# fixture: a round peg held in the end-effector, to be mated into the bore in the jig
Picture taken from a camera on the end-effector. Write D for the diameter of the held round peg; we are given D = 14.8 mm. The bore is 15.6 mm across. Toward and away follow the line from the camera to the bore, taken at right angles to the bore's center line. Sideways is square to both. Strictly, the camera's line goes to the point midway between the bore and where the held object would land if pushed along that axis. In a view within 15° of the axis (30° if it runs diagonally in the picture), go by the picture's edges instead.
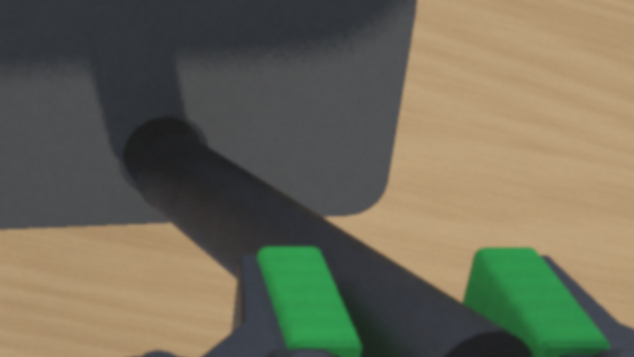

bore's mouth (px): (163, 156)
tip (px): (174, 172)
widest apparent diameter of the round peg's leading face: 81 px
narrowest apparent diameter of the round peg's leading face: 70 px
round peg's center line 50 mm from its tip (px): (323, 281)
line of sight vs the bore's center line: 28°
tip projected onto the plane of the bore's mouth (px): (164, 151)
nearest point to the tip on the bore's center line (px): (173, 177)
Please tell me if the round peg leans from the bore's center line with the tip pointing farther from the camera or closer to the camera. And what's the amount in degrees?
farther, 3°
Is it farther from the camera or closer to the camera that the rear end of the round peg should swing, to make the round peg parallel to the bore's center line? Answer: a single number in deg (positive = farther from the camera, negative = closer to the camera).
3
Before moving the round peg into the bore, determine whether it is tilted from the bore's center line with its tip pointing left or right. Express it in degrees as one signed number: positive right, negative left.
-14
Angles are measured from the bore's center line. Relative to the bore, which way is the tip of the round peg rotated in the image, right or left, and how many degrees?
Left, 14 degrees
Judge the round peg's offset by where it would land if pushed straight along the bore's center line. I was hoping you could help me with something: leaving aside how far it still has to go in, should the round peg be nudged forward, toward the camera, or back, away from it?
back
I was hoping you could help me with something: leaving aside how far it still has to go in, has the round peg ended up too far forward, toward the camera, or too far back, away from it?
forward
